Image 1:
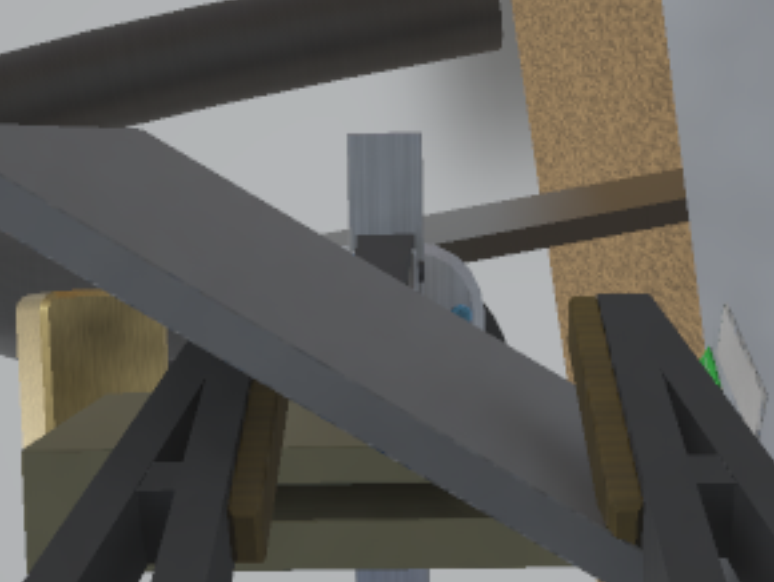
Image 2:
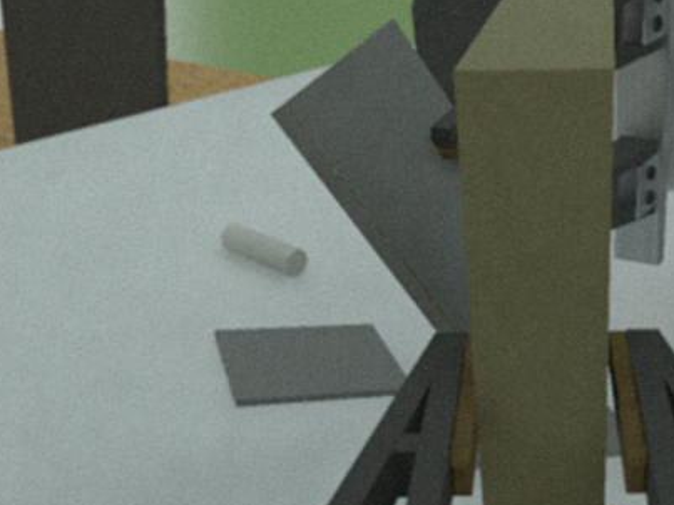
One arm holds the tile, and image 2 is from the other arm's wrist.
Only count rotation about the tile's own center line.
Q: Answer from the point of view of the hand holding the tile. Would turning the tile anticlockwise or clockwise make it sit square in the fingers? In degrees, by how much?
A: 32° anticlockwise
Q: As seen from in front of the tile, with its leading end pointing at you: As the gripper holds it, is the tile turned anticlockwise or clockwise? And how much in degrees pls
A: 32° anticlockwise
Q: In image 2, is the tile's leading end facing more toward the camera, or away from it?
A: Toward
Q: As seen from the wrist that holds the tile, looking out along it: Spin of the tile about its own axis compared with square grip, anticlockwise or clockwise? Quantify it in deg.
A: 32° clockwise
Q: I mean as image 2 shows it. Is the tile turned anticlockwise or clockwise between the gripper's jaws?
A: Anticlockwise
